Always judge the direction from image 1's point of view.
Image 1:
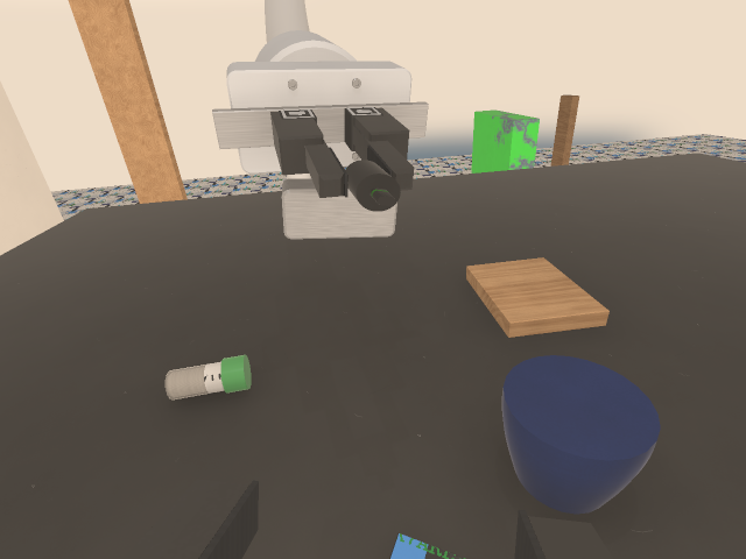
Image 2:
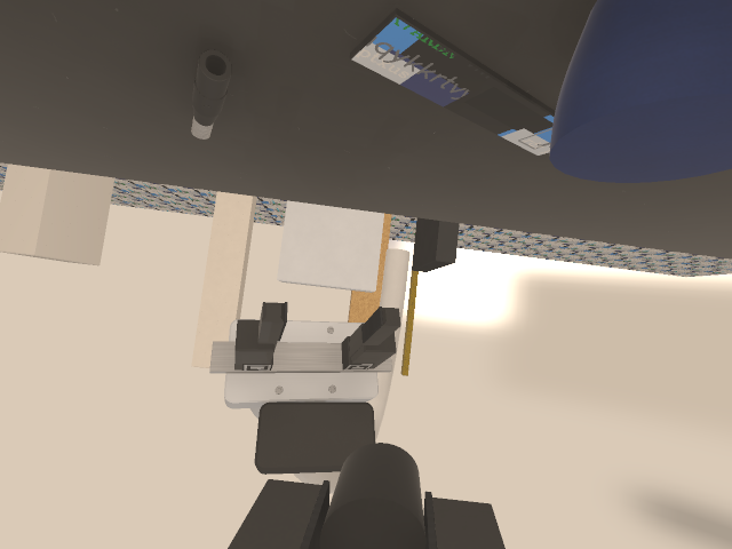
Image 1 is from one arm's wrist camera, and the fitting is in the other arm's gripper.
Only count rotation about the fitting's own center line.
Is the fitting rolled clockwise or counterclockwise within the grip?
Clockwise
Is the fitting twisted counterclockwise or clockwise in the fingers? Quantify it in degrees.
Clockwise, 12 degrees
